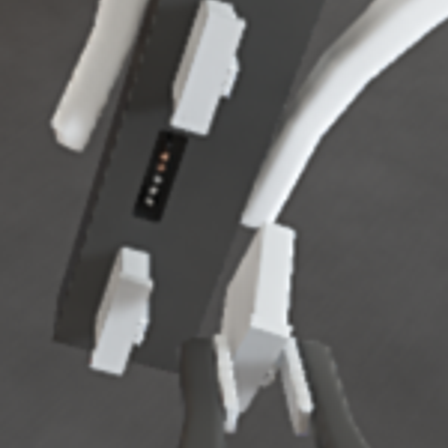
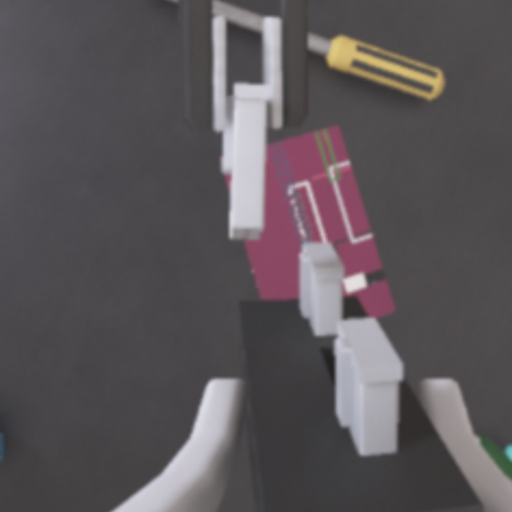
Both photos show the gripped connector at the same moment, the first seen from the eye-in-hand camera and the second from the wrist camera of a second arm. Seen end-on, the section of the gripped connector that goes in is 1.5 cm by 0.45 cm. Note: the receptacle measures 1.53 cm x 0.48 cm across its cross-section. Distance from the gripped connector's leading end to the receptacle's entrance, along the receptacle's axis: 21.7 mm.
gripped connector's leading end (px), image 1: x=259, y=260
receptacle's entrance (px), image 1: x=159, y=177
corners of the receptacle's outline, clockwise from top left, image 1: x=159, y=128, x=189, y=136, x=159, y=224, x=130, y=216
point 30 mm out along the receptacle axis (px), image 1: x=165, y=262
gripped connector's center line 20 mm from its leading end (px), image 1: x=247, y=369
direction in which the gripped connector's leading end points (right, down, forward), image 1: [0.18, -0.70, 0.69]
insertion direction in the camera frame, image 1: [0.03, -0.45, 0.89]
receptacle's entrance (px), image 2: x=341, y=364
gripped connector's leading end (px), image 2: x=245, y=234
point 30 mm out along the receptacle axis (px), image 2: x=340, y=175
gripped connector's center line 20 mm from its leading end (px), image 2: x=249, y=102
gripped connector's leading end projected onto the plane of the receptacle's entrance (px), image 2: x=250, y=370
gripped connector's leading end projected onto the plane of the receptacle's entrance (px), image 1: x=245, y=199
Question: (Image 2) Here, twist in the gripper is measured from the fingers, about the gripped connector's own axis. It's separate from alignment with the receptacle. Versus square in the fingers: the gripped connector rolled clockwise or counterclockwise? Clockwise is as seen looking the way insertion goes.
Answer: clockwise
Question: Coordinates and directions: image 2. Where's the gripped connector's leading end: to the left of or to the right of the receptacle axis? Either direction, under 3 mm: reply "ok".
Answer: left
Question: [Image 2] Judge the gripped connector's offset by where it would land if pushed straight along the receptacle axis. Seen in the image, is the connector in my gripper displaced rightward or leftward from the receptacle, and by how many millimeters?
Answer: Leftward, 14 mm
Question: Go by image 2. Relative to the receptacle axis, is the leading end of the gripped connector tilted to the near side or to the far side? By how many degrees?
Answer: near side, 20°
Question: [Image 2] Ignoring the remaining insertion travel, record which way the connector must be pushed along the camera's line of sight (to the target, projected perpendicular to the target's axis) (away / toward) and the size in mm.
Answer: Away, 2 mm
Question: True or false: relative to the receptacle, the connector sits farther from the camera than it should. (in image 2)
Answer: False
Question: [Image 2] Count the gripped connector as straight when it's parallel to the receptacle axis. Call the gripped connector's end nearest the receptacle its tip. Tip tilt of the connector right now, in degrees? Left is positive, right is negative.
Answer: +2°
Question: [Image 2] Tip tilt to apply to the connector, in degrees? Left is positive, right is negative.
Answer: -2°
